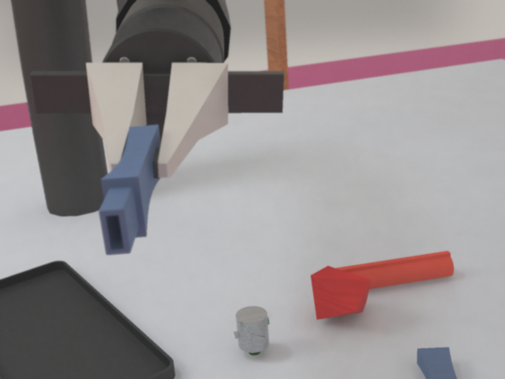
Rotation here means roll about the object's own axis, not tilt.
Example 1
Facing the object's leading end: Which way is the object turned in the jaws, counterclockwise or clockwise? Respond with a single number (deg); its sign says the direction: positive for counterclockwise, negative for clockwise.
4
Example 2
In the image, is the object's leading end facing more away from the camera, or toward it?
toward
